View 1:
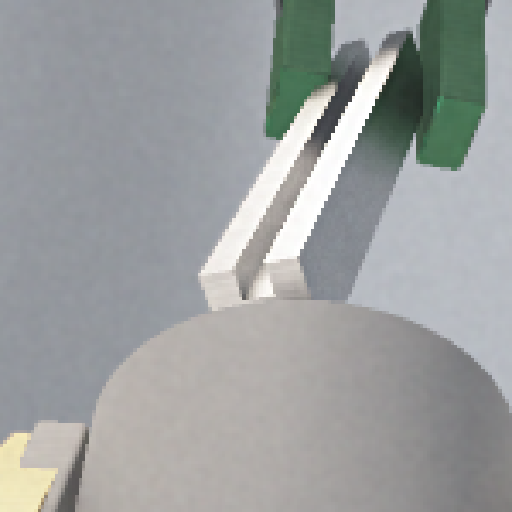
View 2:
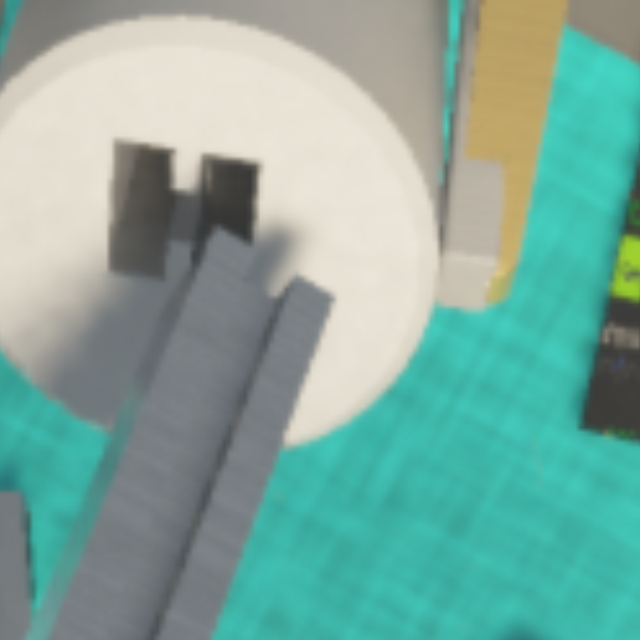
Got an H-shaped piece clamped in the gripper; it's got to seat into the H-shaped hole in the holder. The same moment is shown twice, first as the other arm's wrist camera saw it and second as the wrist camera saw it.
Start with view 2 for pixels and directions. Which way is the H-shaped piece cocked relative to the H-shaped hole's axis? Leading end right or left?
Right
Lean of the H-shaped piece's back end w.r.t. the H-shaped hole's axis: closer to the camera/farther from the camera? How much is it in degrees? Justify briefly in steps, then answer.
If it were straight, the H-shaped piece would be seen about 30° from end-on
It's seen about 48° from end-on
Its back end leans 48 - 30 = 18° farther from the camera, so its leading end points closer to the camera
So: 18 degrees farther
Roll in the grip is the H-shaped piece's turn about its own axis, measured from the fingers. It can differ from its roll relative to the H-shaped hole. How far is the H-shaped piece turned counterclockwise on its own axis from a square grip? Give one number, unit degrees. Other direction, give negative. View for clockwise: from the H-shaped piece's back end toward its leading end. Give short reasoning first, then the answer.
Across its leading end, its midline runs from x=190, y=265 to x=307, y=333
Square in the fingers, that would run from x=185, y=288 to x=314, y=311
So it's rolled about 29° clockwise
So: -29
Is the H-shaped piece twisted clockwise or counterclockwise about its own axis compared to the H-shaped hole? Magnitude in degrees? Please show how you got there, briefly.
Across its leading end, its midline runs from x=190, y=265 to x=307, y=333
Matched to the H-shaped hole, that would run from x=184, y=282 to x=314, y=317
So it's rolled about 22° clockwise
So: 22 degrees clockwise
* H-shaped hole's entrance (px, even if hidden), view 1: x=323, y=411
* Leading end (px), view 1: x=263, y=312
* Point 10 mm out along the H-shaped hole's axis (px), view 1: x=326, y=350
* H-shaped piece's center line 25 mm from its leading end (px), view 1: x=304, y=231
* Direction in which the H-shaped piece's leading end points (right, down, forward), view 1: [-0.11, 0.38, -0.92]
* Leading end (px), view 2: x=249, y=299
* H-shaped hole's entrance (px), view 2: x=181, y=218
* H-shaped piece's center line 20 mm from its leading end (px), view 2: x=190, y=450
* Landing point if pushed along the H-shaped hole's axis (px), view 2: x=261, y=224
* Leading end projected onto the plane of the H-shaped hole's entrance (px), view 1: x=254, y=403
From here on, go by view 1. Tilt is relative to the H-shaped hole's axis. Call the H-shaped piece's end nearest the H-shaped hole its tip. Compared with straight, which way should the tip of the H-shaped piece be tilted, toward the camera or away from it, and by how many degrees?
Away from the camera, 17°
